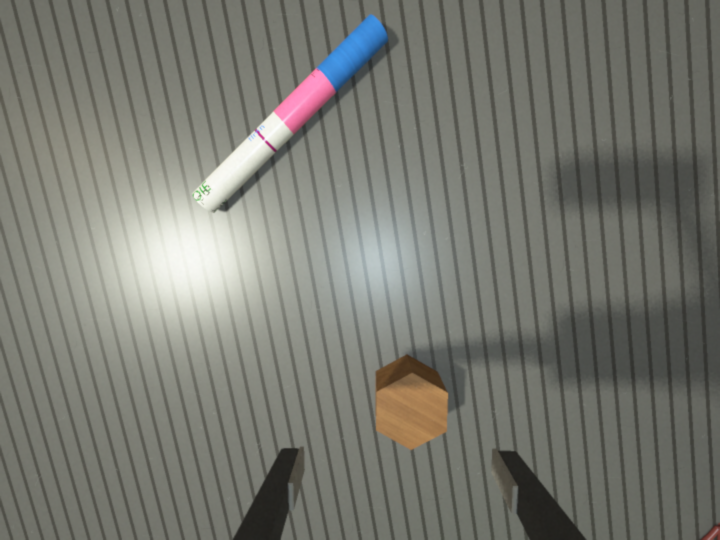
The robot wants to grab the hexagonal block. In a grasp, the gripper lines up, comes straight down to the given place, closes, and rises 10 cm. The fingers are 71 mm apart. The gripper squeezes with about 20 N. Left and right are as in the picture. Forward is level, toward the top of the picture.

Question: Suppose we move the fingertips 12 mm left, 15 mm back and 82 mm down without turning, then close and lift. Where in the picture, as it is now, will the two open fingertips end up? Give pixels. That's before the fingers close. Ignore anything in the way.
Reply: (310, 393) and (424, 394)

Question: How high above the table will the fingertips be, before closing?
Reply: 11 mm

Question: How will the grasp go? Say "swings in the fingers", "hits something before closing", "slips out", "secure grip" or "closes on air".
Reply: hits something before closing

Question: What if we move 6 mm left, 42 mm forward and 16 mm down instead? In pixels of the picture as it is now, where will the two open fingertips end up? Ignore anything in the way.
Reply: (294, 340) and (467, 340)

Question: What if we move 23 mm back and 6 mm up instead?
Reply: (302, 524) and (493, 527)

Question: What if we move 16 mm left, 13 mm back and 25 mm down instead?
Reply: (279, 449) and (434, 450)

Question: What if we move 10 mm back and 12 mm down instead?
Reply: (310, 462) and (480, 464)

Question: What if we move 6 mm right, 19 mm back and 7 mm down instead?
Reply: (322, 491) and (498, 494)

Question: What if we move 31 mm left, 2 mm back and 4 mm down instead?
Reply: (228, 455) and (406, 457)

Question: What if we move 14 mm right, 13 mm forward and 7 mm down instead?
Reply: (343, 416) and (524, 418)
